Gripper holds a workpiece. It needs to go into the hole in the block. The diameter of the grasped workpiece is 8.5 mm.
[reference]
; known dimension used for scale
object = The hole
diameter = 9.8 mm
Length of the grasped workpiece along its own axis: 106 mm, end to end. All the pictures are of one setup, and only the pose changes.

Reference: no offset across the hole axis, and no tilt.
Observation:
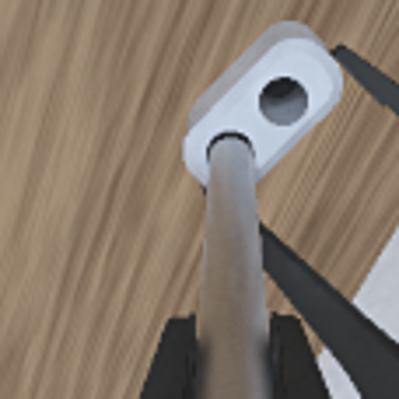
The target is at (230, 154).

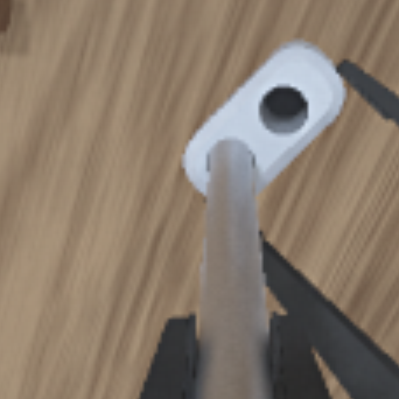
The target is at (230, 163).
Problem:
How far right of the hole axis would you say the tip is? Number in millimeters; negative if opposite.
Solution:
0.2

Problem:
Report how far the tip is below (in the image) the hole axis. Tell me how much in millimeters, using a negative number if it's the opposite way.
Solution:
-1.4

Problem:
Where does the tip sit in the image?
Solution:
(230, 158)

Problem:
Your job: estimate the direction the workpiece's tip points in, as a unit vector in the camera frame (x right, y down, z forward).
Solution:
[0.00, -0.31, 0.95]

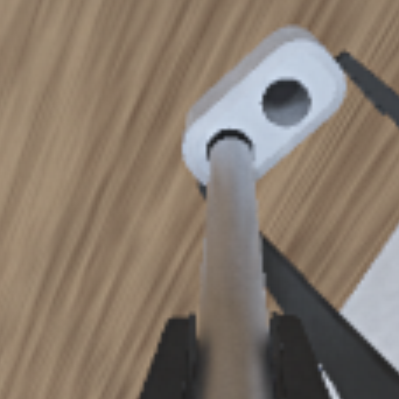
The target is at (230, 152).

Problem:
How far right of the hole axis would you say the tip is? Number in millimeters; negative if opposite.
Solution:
0.1

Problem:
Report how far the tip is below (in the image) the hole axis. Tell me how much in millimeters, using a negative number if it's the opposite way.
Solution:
0.4

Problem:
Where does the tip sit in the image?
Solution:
(230, 158)

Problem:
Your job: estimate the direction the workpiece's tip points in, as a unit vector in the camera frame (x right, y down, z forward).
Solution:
[0.00, -0.31, 0.95]

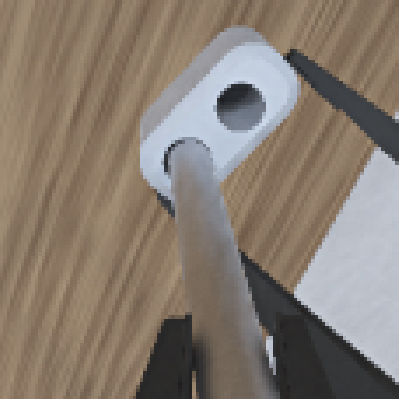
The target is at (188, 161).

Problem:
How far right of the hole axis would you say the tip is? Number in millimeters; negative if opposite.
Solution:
0.4

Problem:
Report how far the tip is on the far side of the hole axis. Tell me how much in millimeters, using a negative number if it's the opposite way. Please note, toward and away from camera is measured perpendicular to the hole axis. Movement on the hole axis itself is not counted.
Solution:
-0.3

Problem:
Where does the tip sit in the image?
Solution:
(190, 161)

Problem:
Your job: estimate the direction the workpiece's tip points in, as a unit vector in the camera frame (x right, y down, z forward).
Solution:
[-0.09, -0.30, 0.95]

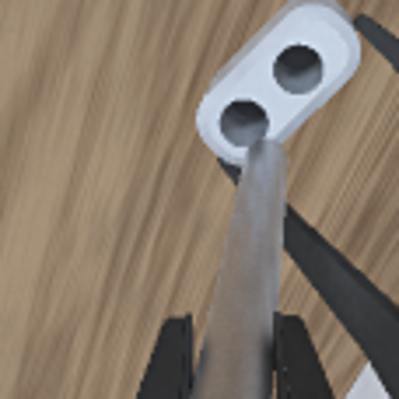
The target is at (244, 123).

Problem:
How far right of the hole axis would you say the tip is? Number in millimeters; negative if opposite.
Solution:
4.5

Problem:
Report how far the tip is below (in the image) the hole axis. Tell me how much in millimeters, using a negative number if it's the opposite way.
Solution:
6.8

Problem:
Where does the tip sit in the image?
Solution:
(266, 159)

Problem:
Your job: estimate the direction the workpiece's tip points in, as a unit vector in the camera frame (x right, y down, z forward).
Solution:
[0.08, -0.31, 0.95]

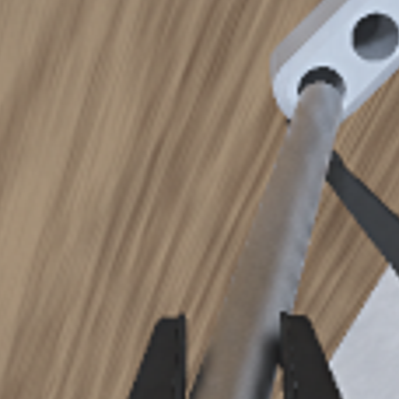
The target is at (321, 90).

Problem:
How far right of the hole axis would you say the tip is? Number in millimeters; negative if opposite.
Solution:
-1.4

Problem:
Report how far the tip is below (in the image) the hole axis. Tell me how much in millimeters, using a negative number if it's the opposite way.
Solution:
0.0

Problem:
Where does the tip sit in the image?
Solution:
(320, 103)

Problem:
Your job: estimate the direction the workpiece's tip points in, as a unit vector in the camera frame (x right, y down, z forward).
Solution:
[0.19, -0.43, 0.88]

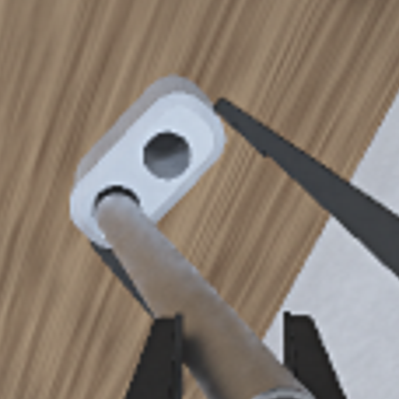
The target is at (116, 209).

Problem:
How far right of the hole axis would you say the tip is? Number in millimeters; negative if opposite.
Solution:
0.0

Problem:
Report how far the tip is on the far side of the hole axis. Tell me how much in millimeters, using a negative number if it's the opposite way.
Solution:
-0.3

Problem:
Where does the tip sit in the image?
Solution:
(116, 215)

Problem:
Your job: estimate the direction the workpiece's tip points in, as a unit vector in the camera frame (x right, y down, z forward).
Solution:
[-0.25, -0.18, 0.95]

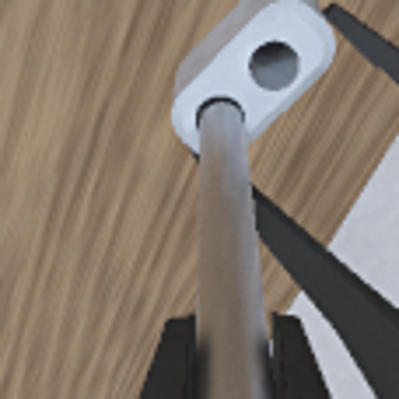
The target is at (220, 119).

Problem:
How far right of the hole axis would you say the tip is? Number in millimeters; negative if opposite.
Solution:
0.3

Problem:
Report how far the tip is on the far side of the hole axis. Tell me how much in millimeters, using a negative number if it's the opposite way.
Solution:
0.2

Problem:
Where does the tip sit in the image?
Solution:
(221, 123)

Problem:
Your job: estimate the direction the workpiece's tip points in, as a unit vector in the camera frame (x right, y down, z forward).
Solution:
[-0.02, -0.39, 0.92]
